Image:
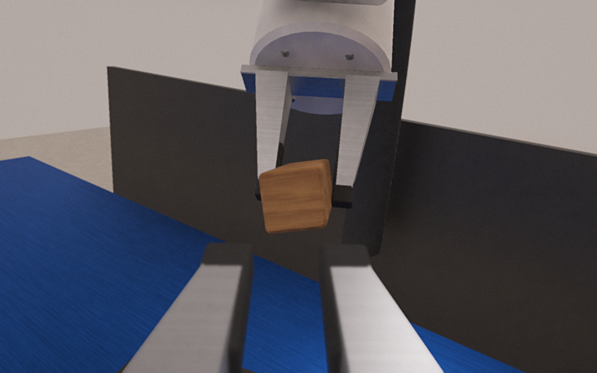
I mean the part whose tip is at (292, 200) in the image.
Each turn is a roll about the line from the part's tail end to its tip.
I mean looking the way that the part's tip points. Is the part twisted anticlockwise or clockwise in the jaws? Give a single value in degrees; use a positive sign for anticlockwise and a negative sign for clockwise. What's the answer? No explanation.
-12
